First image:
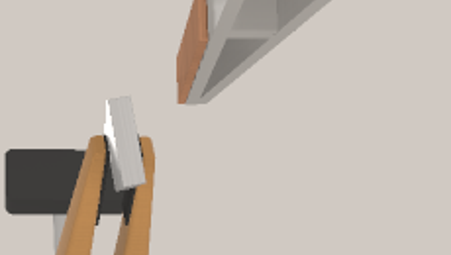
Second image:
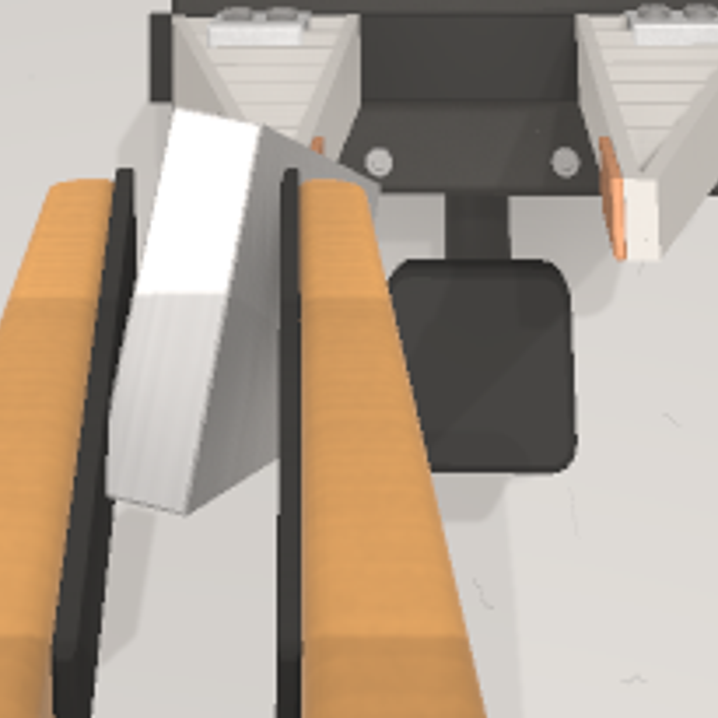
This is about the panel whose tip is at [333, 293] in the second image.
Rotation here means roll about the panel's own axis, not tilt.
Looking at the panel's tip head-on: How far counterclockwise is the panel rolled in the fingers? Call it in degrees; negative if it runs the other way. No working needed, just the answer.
+11
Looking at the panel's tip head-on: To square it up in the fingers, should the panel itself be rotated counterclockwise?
no
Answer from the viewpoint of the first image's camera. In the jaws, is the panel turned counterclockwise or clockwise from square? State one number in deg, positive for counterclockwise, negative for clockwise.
+11
